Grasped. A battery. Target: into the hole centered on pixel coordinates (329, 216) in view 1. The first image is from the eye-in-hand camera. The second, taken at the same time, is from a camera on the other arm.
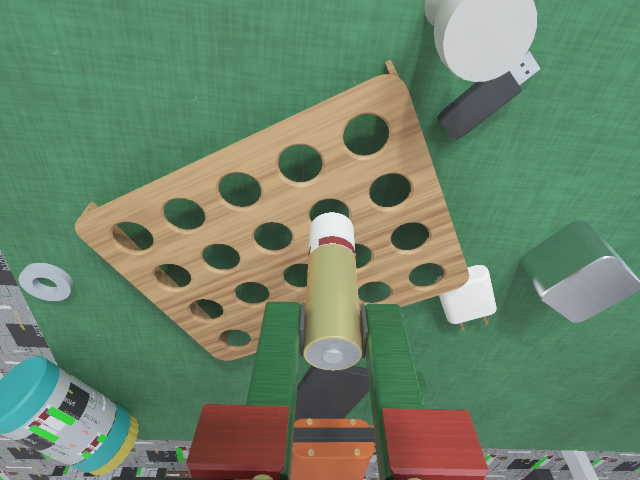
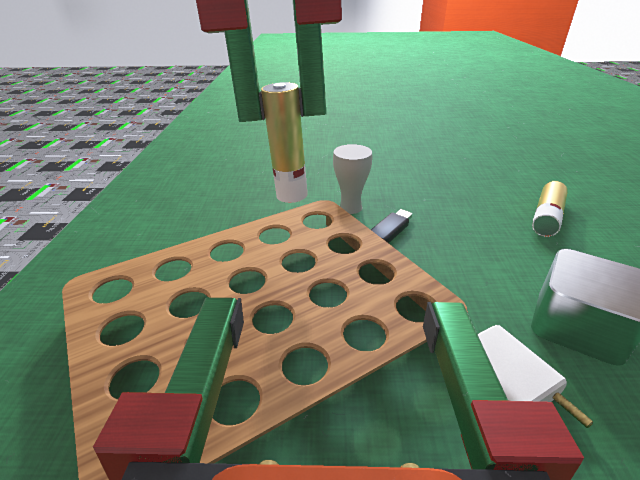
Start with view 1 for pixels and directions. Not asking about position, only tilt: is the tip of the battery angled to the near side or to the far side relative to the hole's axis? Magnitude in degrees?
0°
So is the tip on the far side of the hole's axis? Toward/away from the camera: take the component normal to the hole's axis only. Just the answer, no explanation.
No
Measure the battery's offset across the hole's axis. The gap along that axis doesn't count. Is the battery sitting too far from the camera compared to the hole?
No
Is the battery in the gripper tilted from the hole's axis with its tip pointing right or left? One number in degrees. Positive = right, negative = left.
+3
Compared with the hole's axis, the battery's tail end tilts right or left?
Left
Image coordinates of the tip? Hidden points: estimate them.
(331, 229)
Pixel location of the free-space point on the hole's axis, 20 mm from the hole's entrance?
(331, 238)
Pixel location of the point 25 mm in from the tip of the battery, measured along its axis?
(331, 265)
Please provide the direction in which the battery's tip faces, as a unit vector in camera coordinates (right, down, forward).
[0.02, -0.65, 0.76]
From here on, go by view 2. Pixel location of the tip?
(292, 195)
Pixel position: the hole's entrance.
(298, 260)
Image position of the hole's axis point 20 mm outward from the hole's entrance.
(297, 236)
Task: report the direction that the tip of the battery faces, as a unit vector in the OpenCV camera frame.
[0.06, 0.80, 0.59]
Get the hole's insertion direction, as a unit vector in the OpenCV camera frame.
[0.01, 0.81, 0.58]
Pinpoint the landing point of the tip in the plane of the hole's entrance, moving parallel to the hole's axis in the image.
(295, 242)
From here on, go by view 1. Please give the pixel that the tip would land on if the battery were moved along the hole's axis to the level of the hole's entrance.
(328, 185)
